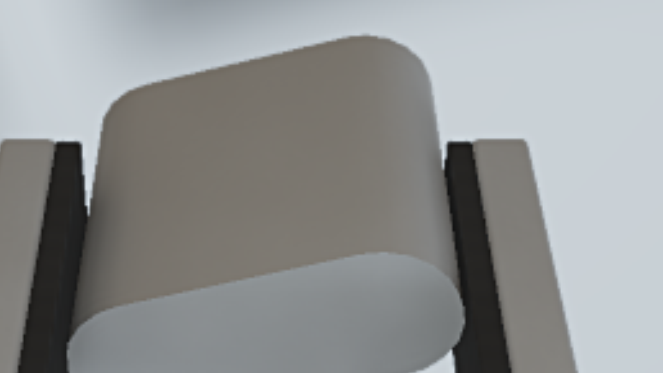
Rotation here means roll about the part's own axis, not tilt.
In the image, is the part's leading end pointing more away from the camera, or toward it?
Away
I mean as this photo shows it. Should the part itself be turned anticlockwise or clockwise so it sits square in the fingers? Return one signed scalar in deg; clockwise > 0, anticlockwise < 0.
17
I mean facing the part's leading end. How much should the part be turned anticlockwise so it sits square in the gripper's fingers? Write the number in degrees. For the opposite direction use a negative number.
17
